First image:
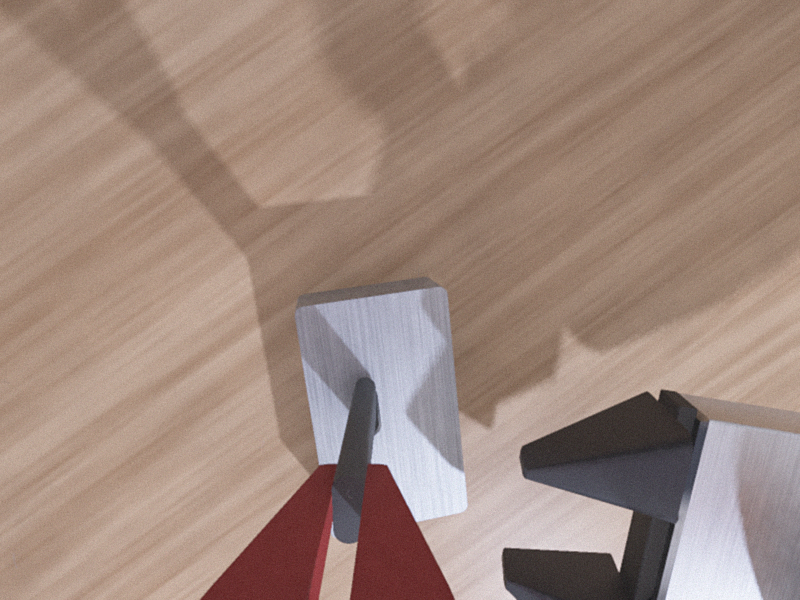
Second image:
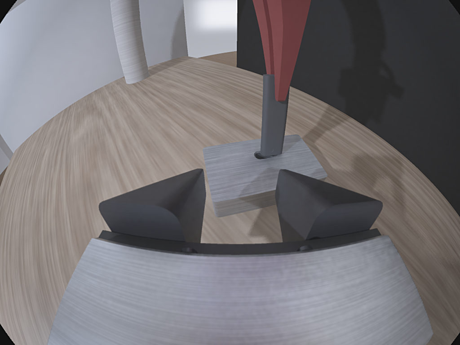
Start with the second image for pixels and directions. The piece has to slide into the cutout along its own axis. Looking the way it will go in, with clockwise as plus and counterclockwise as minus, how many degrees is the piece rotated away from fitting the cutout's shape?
+6.5°
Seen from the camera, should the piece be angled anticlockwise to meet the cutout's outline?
Yes
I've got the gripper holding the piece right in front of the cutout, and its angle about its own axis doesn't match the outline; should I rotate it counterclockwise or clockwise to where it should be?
Rotate it 6.5° counterclockwise.
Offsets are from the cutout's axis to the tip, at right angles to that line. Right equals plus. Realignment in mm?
-4.1 mm
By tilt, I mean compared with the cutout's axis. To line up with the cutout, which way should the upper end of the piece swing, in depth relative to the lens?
Toward the lens
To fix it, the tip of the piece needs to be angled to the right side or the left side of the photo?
It needs to be angled to the left side.
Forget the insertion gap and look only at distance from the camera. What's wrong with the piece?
Too far from the camera.
